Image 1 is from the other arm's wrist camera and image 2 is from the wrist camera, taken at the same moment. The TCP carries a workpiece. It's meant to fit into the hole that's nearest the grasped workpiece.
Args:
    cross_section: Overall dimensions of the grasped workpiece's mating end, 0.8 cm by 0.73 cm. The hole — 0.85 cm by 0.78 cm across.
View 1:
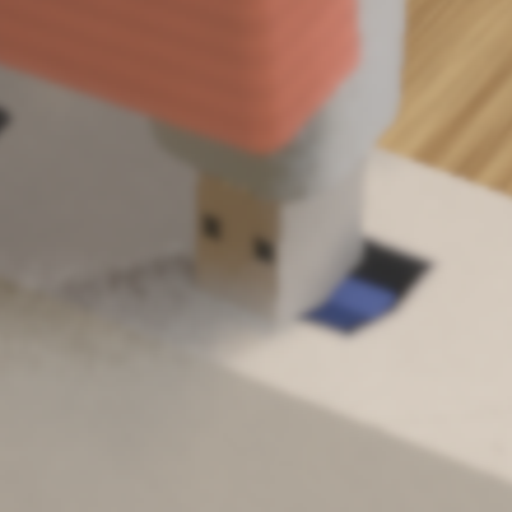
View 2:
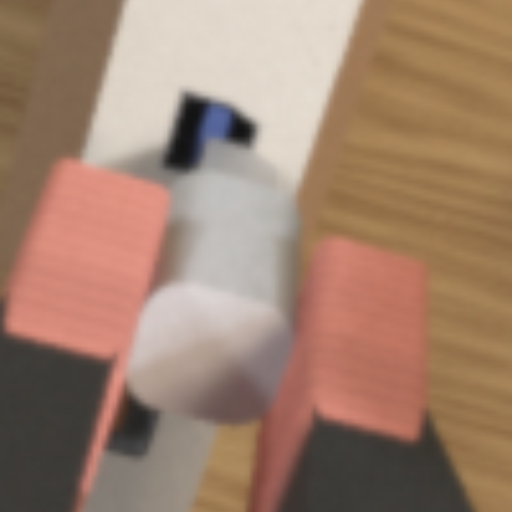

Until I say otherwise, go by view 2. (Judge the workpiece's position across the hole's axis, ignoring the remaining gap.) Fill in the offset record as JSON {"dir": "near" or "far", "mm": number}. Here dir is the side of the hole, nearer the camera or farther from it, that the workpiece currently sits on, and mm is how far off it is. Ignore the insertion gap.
{"dir": "far", "mm": 3.1}

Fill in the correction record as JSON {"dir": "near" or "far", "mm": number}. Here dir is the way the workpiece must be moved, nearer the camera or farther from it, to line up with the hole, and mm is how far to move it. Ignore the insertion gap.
{"dir": "near", "mm": 3.1}

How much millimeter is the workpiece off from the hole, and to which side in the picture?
2.8 mm to the right

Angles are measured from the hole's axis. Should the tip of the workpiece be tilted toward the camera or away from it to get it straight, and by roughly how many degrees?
Toward the camera, 4°

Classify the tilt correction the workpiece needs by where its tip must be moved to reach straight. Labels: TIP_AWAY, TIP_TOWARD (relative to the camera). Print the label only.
TIP_TOWARD

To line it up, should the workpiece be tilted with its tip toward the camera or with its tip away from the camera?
Tilt it 4° with its tip toward the camera.
